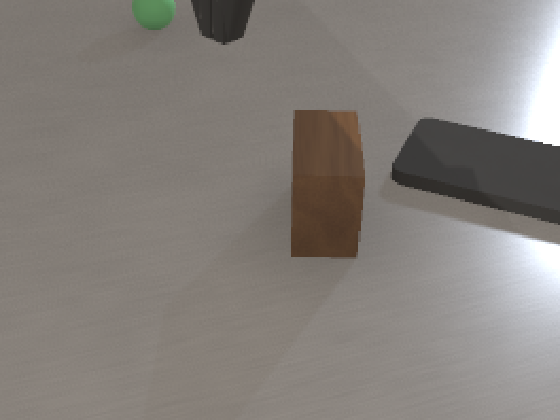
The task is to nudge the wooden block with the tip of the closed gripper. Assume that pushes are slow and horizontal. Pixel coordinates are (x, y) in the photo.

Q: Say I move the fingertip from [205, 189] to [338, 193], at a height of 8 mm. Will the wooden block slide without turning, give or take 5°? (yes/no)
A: no
